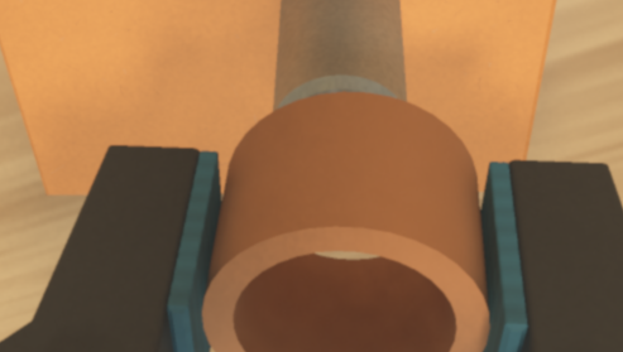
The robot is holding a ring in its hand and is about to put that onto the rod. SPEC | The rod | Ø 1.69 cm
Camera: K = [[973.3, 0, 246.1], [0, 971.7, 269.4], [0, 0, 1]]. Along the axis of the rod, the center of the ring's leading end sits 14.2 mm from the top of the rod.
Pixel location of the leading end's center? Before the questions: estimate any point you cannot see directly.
(350, 191)
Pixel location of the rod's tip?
(339, 136)
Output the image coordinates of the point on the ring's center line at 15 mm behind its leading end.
(345, 293)
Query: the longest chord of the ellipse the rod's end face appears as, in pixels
119 px
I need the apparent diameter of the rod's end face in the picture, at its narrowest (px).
90 px
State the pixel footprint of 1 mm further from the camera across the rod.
6.2
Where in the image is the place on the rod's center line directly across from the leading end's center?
(339, 219)
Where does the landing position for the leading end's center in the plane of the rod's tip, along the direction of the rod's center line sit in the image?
(349, 109)
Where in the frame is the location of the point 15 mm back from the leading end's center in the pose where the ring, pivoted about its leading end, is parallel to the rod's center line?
(350, 296)
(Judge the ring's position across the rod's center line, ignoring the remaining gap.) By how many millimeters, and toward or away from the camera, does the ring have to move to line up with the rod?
4.2 mm away from the camera.
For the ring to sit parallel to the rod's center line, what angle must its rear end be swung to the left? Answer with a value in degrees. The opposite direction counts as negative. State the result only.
-2
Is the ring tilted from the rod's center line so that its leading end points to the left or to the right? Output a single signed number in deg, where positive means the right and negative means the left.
2
